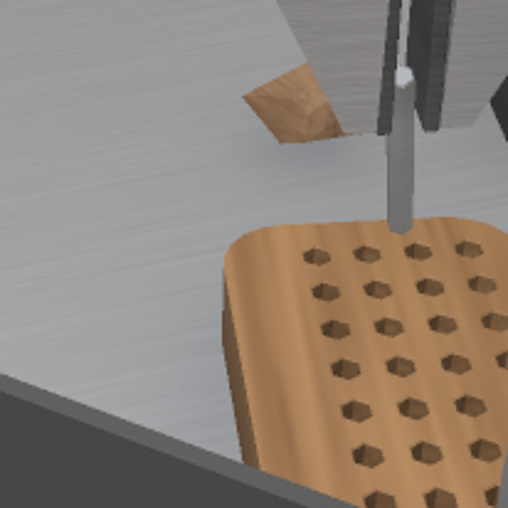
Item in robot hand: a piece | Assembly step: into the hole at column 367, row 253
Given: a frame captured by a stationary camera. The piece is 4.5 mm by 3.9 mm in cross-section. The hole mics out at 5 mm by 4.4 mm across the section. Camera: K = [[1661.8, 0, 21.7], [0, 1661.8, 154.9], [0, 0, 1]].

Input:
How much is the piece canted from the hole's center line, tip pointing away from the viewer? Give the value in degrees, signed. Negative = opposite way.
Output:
20

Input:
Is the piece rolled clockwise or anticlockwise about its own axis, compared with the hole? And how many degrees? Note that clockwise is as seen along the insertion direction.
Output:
Unclear from this view: probably between 8° clockwise and 29° anticlockwise. I'd look again from closer, or from another side.

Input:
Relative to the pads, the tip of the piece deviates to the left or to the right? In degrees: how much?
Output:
right, 7°

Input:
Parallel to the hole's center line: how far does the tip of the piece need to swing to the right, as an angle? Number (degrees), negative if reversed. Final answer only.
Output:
-3

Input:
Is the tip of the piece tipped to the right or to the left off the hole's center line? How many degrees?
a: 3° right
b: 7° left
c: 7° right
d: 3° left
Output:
a

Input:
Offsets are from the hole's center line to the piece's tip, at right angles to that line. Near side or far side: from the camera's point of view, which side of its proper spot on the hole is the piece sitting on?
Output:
Near side

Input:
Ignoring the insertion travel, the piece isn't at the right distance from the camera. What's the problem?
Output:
It's too close to the camera.
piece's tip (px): (400,224)
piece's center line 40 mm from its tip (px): (400,77)
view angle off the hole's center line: 52°
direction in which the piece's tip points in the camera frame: [0.18, 0.58, 0.80]
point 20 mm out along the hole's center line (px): (376,158)

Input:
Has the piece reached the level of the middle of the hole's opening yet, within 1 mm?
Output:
no
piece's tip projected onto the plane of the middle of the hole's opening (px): (395,274)
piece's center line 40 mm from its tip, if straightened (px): (421,16)
